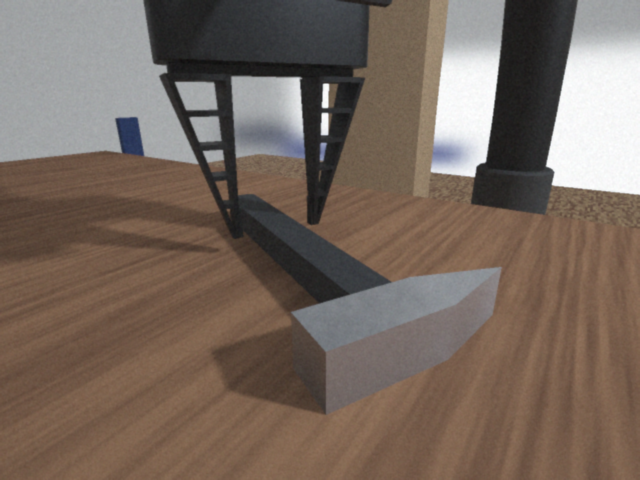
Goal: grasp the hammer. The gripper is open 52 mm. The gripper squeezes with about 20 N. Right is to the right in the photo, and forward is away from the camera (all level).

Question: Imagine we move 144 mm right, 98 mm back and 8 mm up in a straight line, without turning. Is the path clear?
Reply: No.
